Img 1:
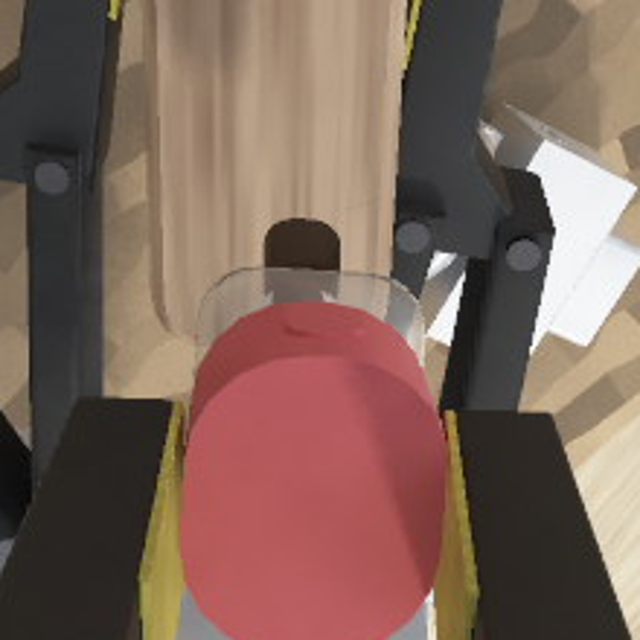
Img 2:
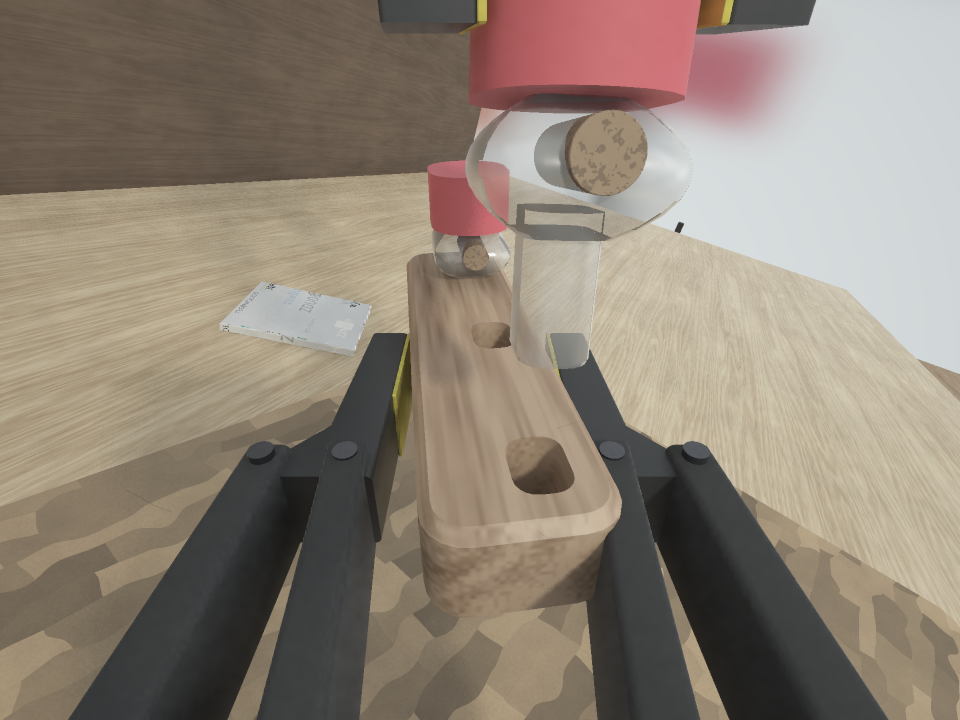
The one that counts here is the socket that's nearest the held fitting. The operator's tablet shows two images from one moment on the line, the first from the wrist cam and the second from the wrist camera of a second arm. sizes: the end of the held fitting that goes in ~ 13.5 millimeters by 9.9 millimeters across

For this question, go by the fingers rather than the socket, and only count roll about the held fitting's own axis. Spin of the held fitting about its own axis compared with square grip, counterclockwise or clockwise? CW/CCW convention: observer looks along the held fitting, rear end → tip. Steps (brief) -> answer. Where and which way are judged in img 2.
Across its tip, its midline runs from (514, 351) to (578, 351)
Square in the fingers, that would run from (514, 352) to (578, 350)
So it's rolled about 2° clockwise
Answer: Clockwise
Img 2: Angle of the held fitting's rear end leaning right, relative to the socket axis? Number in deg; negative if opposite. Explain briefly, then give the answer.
Tip at (546, 351)
30 mm back along its center line: (566, 122)
If it were straight, that would be at (563, 122)
The difference has a component of 2.5 px right
At about 8.58 px/mm, that's 2.5 / 8.58 = 0.3 mm
Its rear end leans asin(0.3 / 30) = 1° that way, so its tip points left
Answer: 1
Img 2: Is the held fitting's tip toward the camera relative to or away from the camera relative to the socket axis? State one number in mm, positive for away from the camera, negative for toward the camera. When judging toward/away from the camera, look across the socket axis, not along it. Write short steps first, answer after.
Img 2: tip at (546, 351), socket at (538, 463)
Img 1: tip at (297, 341), socket at (301, 267)
Let g be the gap along the axis, d the offset away from img 2's camera, and s the offset to the right in img 2
s ≈ 0.0 mm
In img 2 it looks 15.8 mm out along the axis: 0.74 g + 0.67 d = 15.8
In img 1 it looks 8.7 mm out along the axis: 0.4 g - 0.88 d + 0.24 s = 8.7
Solving: g = 21.5 mm, d = -0.1 mm
Answer: -0.1
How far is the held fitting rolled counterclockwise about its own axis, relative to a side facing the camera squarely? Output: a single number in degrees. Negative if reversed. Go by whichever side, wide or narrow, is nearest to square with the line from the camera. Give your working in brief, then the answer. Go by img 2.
Across its tip, its midline runs from (514, 351) to (578, 351)
Square to the camera, that would run from (514, 348) to (580, 354)
So it's rolled about 14° counterclockwise
Answer: 14
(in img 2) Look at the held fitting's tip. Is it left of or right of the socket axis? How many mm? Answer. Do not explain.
0.0 mm
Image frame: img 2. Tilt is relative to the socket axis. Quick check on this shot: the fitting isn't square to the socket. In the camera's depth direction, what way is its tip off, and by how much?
Toward the camera, 9°
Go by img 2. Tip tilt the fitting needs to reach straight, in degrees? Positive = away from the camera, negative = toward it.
+9°
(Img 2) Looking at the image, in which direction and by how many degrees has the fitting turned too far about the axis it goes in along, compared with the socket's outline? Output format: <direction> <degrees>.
clockwise 3
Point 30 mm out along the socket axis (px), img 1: (295, 374)
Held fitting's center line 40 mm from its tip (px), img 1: (310, 477)
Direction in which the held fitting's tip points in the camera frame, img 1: [-0.04, -0.38, 0.92]
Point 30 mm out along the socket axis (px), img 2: (550, 295)
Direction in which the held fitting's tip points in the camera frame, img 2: [-0.03, 0.93, 0.36]
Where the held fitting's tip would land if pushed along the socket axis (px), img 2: (538, 463)
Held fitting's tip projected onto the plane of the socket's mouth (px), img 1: (301, 268)
